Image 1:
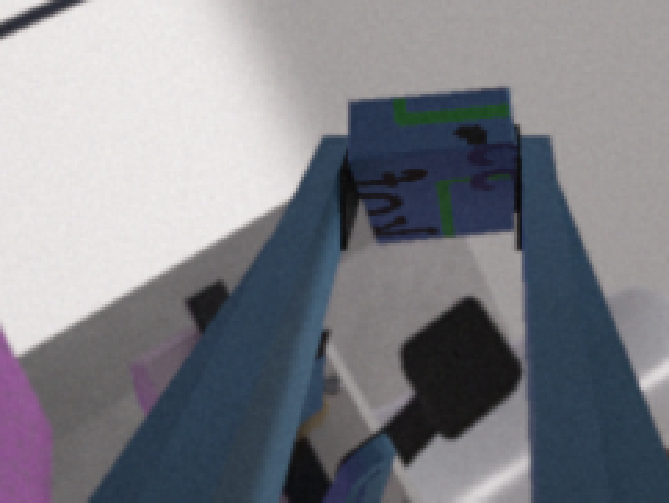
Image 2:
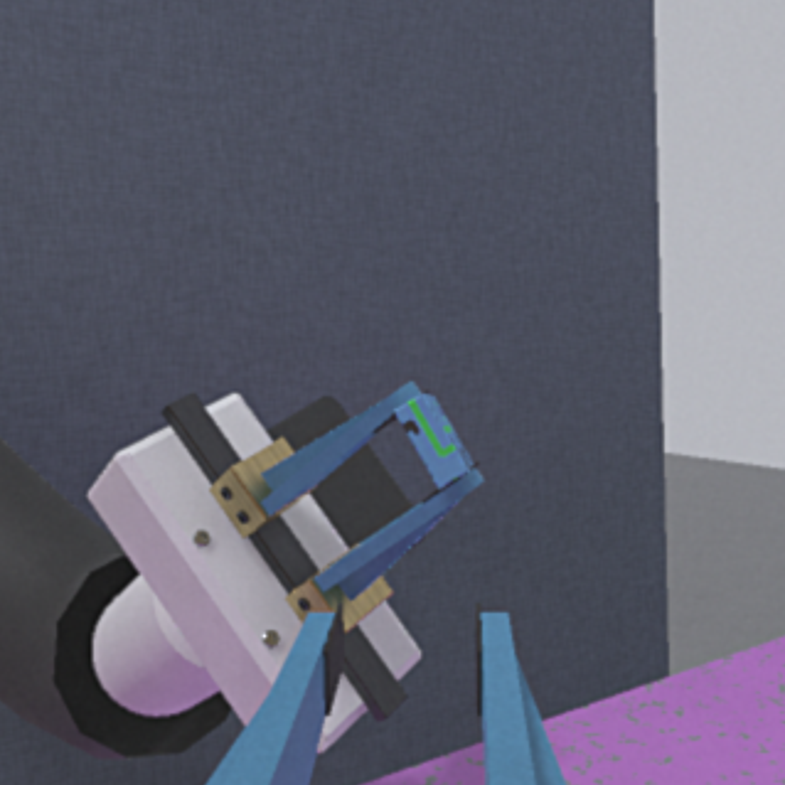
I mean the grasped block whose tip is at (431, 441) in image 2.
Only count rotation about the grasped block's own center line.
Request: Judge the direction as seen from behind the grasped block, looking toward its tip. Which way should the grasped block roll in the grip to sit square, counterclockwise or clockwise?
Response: Clockwise
